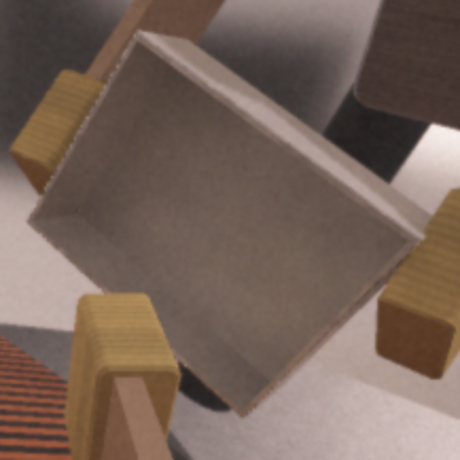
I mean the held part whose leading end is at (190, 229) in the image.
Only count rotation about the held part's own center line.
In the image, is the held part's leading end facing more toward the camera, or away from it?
toward
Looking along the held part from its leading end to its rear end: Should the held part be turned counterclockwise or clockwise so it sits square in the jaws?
counterclockwise
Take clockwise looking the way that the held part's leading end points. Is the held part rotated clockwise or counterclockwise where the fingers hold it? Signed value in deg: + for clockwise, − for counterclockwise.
-18
